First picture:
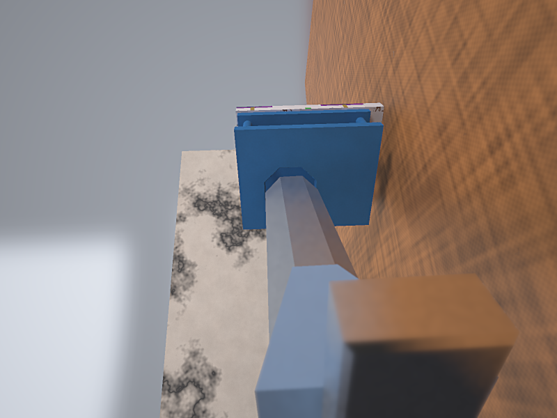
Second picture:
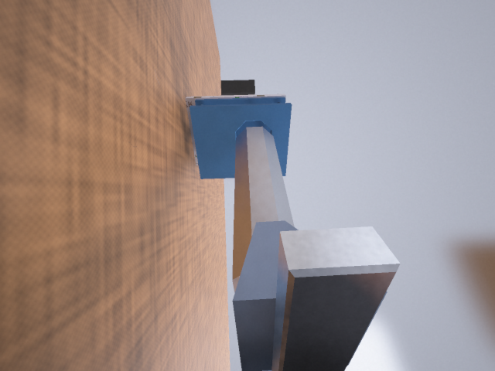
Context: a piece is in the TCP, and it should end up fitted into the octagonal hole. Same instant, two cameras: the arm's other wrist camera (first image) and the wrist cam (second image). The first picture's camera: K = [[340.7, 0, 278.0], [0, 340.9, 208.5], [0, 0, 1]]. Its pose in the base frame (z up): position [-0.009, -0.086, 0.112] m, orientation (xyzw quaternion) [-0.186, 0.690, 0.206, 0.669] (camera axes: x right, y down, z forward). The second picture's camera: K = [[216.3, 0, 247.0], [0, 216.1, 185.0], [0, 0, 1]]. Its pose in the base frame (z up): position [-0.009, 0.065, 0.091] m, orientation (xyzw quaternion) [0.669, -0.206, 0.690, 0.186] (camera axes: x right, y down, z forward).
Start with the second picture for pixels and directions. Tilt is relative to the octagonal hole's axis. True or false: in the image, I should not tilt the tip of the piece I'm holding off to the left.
False

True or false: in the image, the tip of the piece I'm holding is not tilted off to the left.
True

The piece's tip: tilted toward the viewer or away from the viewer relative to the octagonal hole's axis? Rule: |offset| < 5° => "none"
Toward
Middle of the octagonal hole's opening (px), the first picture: [290, 190]
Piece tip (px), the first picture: [291, 201]
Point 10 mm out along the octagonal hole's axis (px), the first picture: [291, 200]
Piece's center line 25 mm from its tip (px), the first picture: [296, 221]
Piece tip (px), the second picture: [254, 143]
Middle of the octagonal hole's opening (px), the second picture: [253, 138]
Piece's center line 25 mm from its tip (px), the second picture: [256, 163]
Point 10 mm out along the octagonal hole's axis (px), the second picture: [254, 143]
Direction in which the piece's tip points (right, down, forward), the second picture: [-0.03, -0.67, 0.74]
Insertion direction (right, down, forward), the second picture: [-0.04, -0.53, 0.85]
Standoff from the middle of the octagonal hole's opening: 11.2 mm
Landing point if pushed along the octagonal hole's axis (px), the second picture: [253, 138]
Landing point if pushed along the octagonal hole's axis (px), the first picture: [290, 190]

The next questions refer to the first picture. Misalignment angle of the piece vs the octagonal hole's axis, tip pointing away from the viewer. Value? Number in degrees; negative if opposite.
9

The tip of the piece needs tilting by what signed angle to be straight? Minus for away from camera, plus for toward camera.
+9°

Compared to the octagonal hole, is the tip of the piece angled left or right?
Left.

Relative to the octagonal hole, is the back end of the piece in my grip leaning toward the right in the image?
Yes
